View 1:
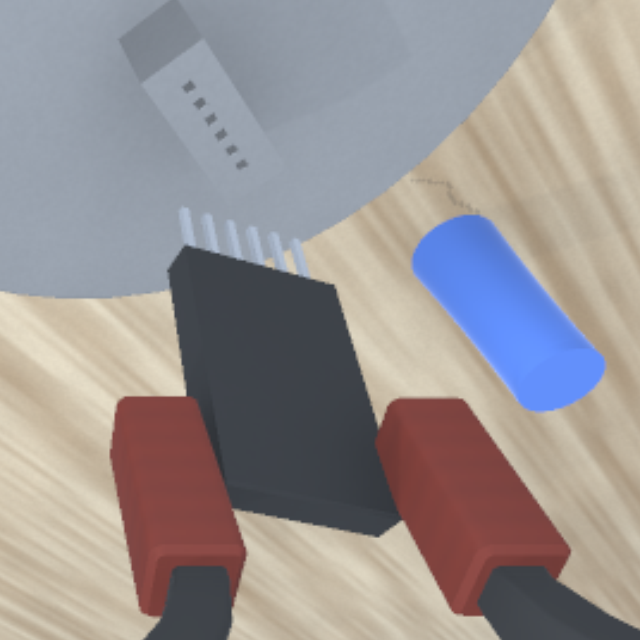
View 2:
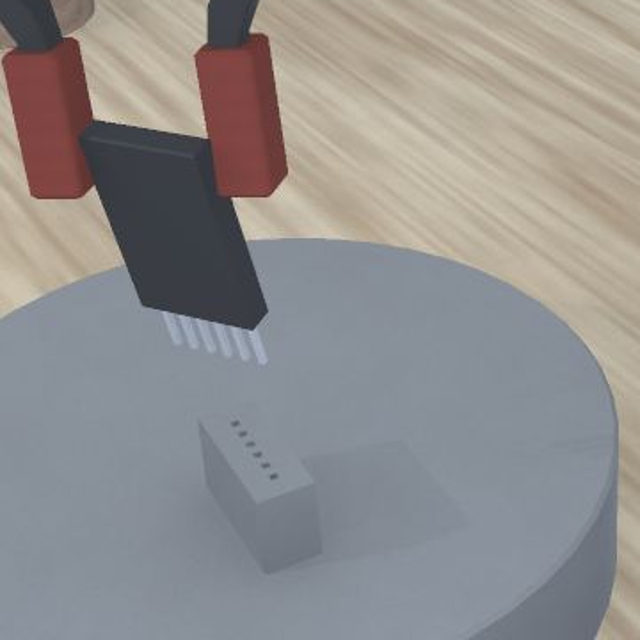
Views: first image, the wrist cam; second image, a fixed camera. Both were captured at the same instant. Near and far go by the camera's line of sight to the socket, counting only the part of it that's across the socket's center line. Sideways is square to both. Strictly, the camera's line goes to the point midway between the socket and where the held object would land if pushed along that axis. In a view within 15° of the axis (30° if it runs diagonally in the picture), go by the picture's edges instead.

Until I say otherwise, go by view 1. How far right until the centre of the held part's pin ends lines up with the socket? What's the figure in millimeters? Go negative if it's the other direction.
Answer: 3
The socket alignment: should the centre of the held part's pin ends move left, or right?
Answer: Right
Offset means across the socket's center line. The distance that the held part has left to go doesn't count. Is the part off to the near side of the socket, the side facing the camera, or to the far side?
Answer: far
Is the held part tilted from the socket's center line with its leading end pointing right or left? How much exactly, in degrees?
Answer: 10 deg right
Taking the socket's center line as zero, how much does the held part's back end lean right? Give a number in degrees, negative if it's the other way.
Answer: -10
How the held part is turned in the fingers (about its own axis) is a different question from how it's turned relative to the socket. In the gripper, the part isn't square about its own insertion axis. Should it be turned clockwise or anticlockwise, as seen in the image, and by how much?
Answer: anticlockwise, 17°
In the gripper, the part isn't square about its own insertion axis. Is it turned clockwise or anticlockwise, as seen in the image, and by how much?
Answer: clockwise, 17°
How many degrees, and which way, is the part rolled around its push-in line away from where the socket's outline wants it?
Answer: 34° counterclockwise.
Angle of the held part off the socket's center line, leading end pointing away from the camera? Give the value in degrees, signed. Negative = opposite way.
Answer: -4
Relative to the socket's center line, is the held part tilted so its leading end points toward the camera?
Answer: Yes
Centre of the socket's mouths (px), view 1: (216, 127)
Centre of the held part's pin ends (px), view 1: (239, 225)
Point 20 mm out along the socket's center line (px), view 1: (275, 226)
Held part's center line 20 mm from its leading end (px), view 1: (275, 381)
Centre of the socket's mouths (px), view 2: (254, 448)
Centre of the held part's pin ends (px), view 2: (220, 352)
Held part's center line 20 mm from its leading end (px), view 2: (175, 227)
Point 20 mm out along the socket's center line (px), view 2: (238, 320)
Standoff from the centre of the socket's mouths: 17 mm
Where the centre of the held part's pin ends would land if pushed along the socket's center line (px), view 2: (234, 457)
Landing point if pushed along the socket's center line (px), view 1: (196, 145)
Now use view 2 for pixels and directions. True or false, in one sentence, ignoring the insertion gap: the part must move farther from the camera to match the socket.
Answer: True, it must move farther from the camera.
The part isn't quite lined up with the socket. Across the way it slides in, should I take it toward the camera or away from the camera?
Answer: away
